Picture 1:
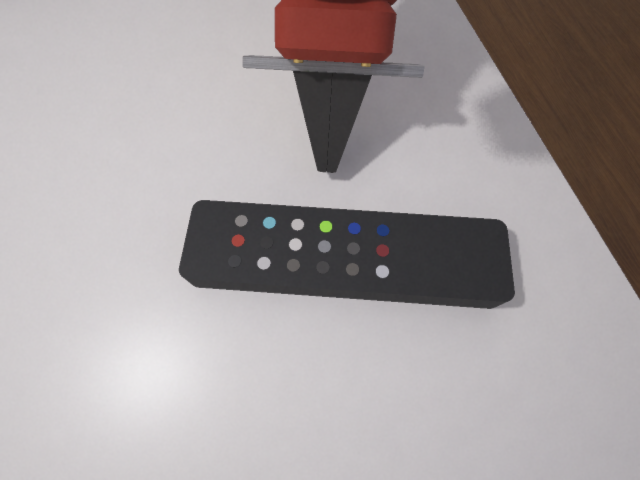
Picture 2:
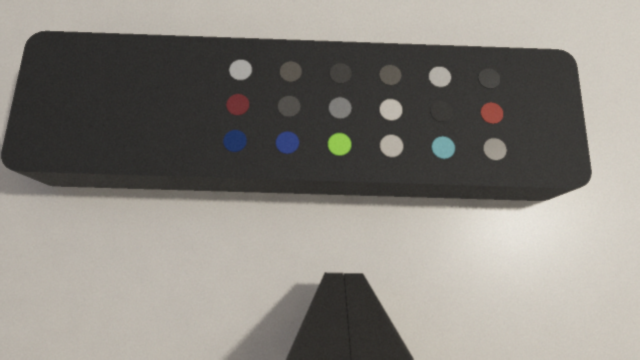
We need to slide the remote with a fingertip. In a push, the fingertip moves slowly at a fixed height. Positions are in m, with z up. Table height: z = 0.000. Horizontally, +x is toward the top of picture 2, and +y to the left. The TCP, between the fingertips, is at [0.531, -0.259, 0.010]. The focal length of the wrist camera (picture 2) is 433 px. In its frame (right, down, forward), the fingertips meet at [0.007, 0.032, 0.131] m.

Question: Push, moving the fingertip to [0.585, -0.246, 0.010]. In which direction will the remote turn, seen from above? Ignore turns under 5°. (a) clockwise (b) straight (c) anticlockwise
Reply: b

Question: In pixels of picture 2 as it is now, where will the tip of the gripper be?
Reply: [302, 119]

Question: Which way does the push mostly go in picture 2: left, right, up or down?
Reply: up

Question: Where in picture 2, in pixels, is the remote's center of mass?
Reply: [302, 118]

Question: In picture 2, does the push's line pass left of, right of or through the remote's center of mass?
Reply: Through it

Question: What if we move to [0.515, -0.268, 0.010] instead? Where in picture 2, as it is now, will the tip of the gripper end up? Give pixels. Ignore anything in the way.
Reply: [373, 341]
